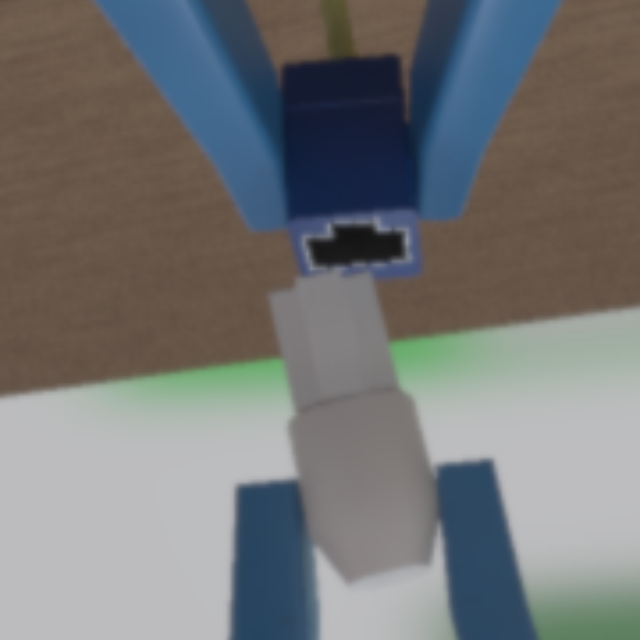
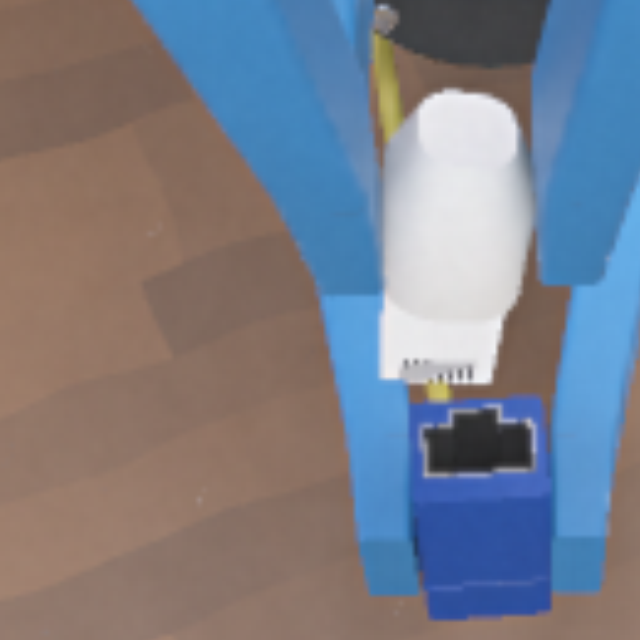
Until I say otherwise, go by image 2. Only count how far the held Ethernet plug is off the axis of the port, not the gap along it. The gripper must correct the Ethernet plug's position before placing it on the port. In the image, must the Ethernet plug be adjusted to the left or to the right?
To the right
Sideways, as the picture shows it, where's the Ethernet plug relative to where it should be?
Too far left
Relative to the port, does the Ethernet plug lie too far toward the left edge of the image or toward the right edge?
It lies too far toward the left edge.
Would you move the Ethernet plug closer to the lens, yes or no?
Yes
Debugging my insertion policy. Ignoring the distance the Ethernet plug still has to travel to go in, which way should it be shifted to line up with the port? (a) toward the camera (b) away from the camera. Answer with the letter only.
a
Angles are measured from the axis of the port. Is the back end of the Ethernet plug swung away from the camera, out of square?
No
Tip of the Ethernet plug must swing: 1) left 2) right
2
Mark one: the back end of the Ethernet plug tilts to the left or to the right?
right
